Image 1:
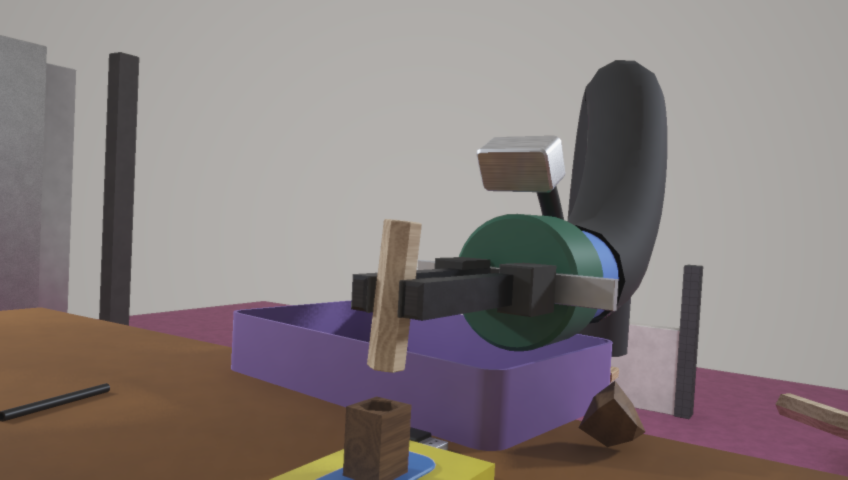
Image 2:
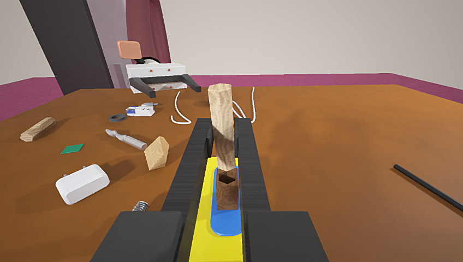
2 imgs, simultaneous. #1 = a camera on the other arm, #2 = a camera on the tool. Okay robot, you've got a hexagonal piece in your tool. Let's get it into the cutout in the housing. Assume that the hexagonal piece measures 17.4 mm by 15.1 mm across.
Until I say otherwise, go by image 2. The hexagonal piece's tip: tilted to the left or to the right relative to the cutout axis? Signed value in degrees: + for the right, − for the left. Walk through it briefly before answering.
Tip at x=227, y=164
50 mm back along its center line: x=222, y=111
If it were straight, that would be at x=226, y=110
The difference has a component of 4.2 px to the left
At about 1.4 px/mm, that's 4.2 / 1.4 = 3.0 mm
Its tail end leans asin(3.0 / 50) = 3° that way, so its tip points to the right
So: +3
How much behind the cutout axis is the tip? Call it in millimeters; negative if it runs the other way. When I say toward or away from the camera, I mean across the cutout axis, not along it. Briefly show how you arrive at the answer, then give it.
Image 2: tip at x=227, y=164, cutout at x=227, y=176
Image 1: tip at x=385, y=368, cutout at x=379, y=405
Let g be the gap along the axis, d the offset away from image 2's camera, and s the offset to the right in image 2
s ≈ 0.1 mm
In image 2 it looks 9.6 mm out along the axis: 0.73 g + 0.68 d = 9.6
In image 1 it looks 16.7 mm out along the axis: 0.96 g - 0.22 d + 0.16 s = 16.7
Solving: g = 16.5 mm, d = -3.6 mm
So: -3.6
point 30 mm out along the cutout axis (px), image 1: x=382, y=339
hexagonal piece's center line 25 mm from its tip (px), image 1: x=392, y=313
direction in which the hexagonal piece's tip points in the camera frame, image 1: [-0.12, 0.99, 0.05]
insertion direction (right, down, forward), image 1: [-0.05, 1.00, 0.03]
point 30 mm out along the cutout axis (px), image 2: x=226, y=149
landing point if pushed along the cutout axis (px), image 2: x=227, y=179
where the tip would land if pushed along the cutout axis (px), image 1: x=383, y=403
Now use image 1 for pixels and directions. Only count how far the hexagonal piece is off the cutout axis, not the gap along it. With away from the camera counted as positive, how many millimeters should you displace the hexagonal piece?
-3.0 mm
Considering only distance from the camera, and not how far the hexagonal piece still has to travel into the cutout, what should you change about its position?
Move it closer to the camera
